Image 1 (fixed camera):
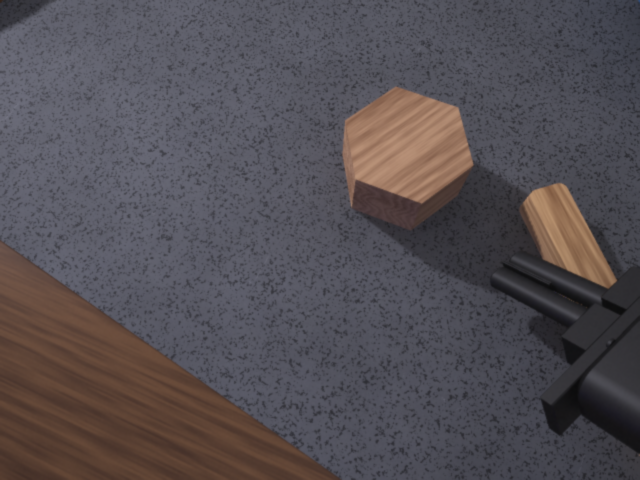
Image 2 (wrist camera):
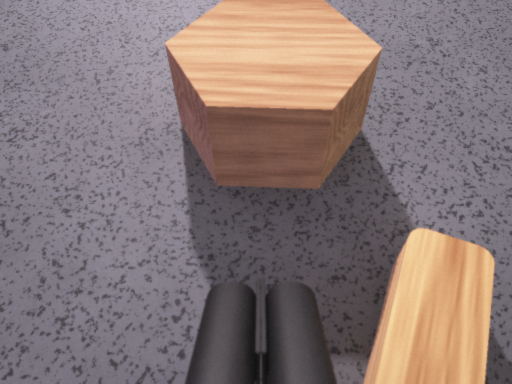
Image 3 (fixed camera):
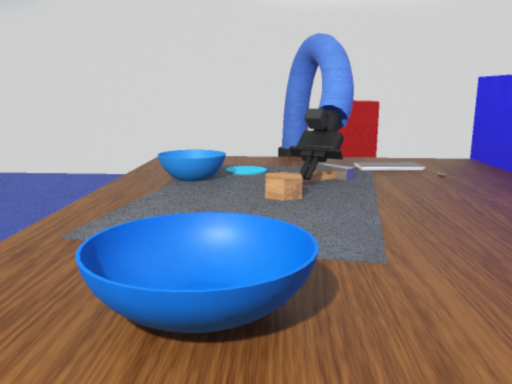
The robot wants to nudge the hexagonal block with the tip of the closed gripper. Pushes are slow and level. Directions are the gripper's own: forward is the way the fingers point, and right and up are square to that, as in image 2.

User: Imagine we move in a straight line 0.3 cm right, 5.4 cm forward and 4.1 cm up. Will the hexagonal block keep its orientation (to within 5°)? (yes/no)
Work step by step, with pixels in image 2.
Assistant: The push goes from (260, 296) to (269, 111).
In image 2, it goes mostly up.
The center of mass is at (271, 89).
The push's line passes through the center of mass.
Pushing up, through the center of mass, slides it with almost no turn.
Answer: yes

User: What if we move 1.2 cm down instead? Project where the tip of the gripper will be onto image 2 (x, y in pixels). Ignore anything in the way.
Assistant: (262, 340)

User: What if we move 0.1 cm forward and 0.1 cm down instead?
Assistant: (260, 300)
